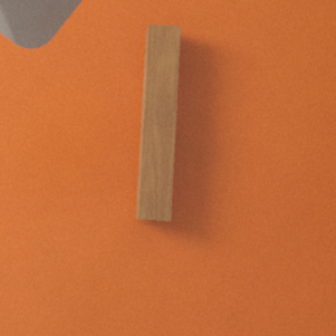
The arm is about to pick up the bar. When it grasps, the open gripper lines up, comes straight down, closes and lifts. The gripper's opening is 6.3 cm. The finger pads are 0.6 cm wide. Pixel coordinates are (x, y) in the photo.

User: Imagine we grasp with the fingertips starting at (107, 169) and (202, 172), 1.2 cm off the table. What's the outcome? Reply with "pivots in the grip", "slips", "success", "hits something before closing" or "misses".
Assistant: success
